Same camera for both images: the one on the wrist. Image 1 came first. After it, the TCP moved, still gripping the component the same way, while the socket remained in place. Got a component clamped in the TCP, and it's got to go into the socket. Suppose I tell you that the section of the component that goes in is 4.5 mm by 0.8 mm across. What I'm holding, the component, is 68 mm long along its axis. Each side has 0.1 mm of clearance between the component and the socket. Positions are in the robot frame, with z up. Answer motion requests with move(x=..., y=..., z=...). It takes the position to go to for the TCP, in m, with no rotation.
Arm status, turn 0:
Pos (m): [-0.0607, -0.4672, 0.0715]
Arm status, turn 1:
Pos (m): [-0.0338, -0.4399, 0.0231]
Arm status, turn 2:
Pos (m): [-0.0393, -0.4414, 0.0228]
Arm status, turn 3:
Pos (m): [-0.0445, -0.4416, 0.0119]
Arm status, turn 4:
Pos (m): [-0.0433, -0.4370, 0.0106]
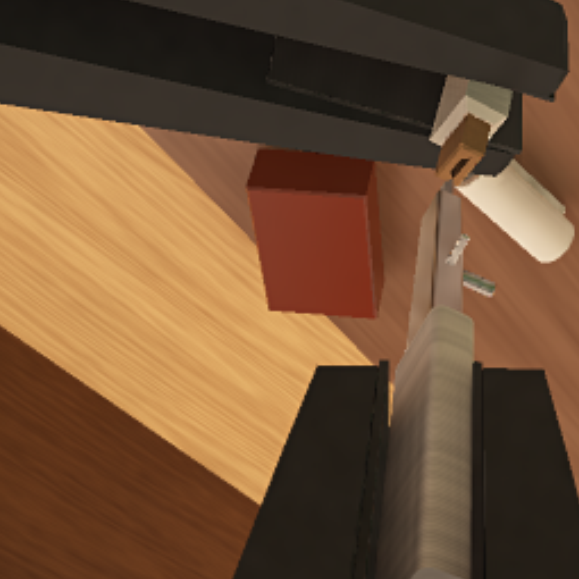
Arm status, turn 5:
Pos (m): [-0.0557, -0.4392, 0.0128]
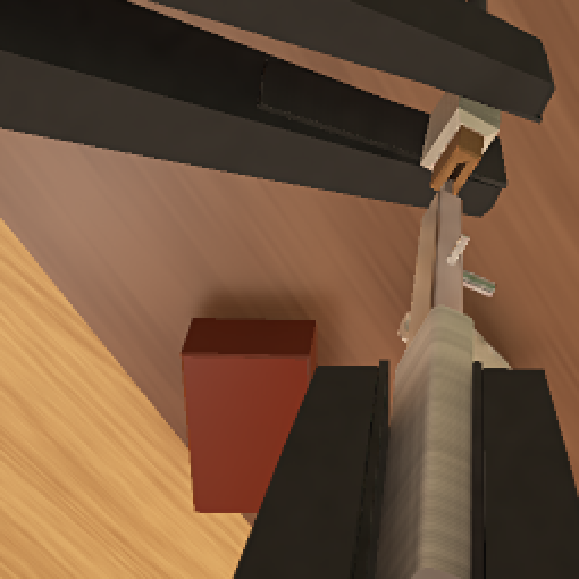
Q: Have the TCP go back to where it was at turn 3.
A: move(x=-0.0445, y=-0.4416, z=0.0119)
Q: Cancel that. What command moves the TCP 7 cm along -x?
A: move(x=-0.1257, y=-0.4392, z=0.0128)
